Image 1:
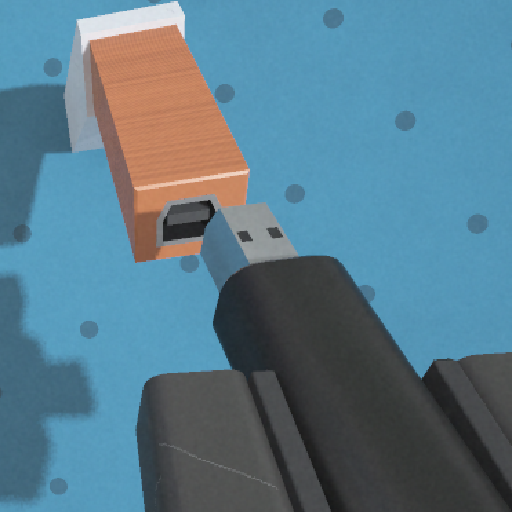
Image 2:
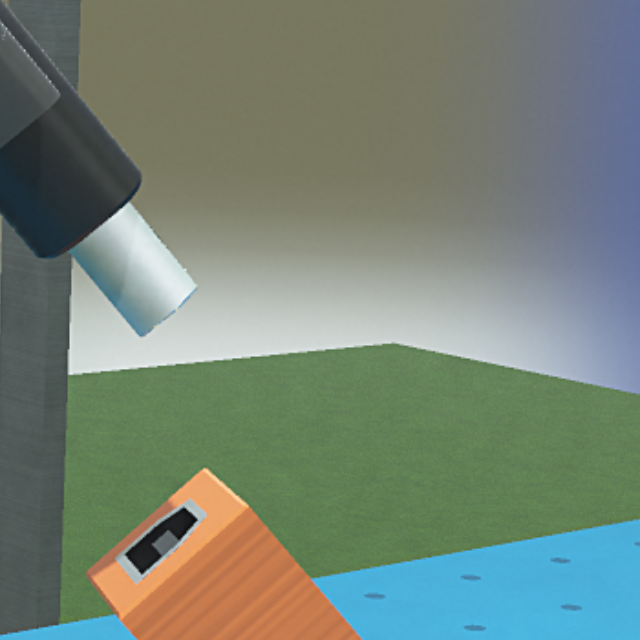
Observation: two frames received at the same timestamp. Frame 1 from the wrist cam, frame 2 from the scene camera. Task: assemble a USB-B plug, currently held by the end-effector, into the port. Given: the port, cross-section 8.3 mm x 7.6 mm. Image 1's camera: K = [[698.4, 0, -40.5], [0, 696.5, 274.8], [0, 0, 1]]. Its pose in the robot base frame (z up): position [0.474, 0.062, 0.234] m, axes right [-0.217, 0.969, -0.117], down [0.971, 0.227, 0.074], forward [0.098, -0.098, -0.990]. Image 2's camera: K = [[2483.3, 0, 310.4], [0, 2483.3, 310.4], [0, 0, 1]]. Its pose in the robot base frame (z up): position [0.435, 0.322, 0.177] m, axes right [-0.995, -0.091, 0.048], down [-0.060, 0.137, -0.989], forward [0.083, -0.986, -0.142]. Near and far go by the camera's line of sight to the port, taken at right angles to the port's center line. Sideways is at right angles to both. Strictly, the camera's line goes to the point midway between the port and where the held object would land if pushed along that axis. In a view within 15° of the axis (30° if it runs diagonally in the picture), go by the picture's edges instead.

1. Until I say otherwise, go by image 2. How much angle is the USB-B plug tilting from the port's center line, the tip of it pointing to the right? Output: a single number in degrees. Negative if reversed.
0
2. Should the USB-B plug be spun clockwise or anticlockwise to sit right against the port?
anticlockwise
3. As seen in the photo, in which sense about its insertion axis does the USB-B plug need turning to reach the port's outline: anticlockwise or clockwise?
anticlockwise
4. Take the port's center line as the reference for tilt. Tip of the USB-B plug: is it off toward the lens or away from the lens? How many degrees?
Away from the lens, 4°
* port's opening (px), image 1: (189, 220)
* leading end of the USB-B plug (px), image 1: (235, 226)
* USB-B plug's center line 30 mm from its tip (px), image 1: (350, 432)
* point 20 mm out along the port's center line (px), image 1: (224, 315)
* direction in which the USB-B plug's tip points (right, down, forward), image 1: [-0.08, -0.70, 0.71]
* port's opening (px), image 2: (162, 539)
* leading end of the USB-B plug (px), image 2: (164, 304)
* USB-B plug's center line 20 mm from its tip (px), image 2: (35, 148)
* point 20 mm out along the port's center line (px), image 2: (33, 390)
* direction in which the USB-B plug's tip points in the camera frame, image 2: [0.58, 0.73, 0.36]
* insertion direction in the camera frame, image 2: [0.60, 0.74, 0.29]
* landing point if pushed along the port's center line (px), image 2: (277, 440)
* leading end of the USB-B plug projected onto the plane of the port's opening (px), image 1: (199, 142)
